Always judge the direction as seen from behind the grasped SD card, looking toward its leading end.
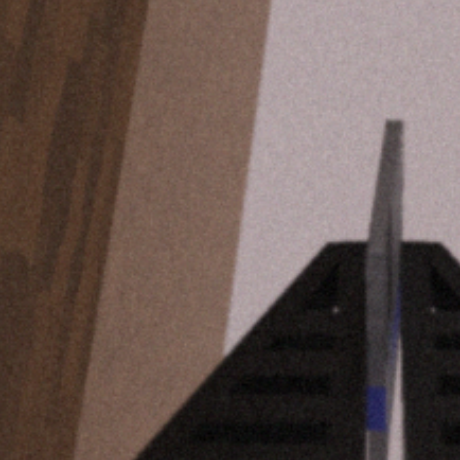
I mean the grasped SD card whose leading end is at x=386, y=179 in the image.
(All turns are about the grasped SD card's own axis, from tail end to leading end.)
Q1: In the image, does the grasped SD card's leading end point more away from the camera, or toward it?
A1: Toward
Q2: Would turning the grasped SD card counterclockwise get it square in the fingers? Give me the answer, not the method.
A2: No
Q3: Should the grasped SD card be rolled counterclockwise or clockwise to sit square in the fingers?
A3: Clockwise
